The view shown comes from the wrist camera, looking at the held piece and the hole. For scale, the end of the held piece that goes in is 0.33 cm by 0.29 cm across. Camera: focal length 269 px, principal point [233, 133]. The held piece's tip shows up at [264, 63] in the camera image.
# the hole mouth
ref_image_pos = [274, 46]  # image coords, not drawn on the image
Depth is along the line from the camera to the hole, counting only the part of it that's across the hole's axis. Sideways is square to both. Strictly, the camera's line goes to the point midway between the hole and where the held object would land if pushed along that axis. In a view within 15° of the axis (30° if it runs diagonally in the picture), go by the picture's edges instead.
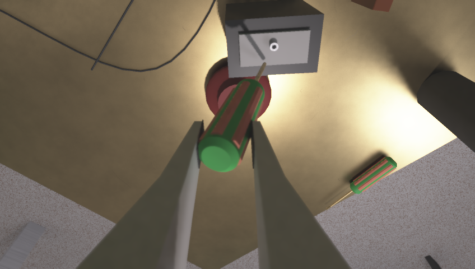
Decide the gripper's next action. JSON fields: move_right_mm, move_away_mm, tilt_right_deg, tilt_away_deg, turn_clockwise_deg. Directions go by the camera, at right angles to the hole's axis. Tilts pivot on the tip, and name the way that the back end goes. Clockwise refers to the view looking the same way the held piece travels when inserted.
{"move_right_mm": 12.0, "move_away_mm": -9.9, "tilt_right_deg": 14, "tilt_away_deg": 7, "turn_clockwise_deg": -3}

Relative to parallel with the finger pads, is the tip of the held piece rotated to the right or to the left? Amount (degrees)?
Right, 14°

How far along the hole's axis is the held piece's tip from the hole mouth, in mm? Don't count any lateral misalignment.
Unclear at this size: roughly 0 to 10 mm. A closer look would help.

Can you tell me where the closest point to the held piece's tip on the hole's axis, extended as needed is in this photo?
[274, 47]

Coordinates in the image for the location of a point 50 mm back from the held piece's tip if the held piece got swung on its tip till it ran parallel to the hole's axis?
[272, 88]

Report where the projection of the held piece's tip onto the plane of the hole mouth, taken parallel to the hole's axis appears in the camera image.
[264, 63]

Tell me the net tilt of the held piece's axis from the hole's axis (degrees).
16°
